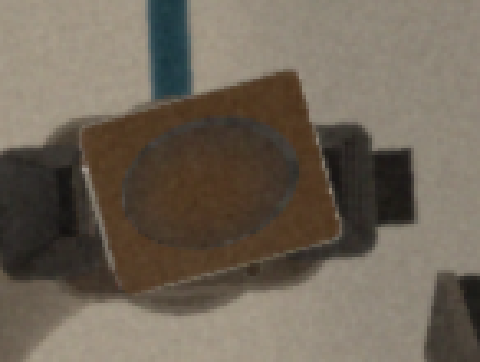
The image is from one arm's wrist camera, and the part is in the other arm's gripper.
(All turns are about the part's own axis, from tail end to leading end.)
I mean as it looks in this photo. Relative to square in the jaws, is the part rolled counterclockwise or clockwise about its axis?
Counterclockwise
